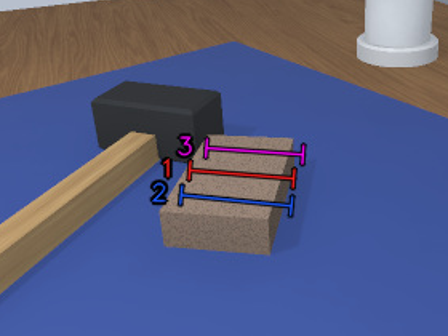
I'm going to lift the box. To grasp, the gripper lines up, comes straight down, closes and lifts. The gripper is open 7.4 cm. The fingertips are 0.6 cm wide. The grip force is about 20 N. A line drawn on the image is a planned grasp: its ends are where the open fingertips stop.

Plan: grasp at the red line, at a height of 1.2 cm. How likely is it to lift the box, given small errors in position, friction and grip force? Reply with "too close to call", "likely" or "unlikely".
likely
